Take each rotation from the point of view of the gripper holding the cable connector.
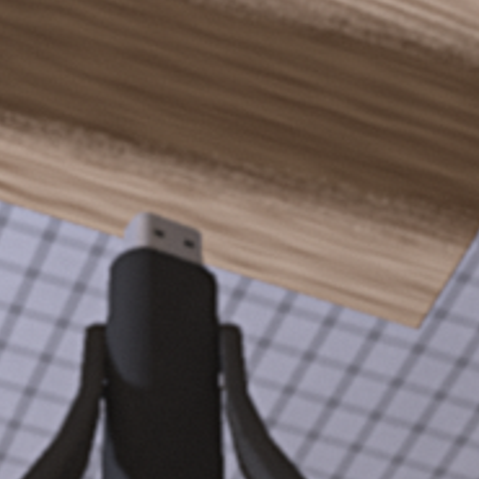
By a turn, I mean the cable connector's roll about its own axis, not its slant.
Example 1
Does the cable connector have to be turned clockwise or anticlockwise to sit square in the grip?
Anticlockwise

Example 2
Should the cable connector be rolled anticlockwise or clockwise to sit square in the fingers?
Anticlockwise
